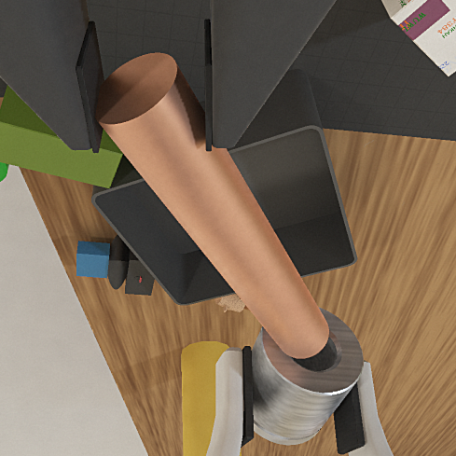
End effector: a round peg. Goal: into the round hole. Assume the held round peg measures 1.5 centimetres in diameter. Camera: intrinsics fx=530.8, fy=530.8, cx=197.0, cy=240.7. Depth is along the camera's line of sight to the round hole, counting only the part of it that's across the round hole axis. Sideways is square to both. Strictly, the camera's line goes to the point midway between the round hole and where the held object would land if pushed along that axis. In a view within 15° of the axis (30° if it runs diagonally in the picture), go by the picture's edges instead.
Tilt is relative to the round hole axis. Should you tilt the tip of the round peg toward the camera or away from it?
toward
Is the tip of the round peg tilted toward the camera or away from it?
away
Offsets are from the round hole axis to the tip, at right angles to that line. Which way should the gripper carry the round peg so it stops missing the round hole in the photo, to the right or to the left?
It should carry it to the right.
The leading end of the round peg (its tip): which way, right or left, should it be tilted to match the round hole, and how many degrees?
Left, 25°
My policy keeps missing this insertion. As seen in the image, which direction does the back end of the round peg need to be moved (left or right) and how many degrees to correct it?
Right, 25 degrees
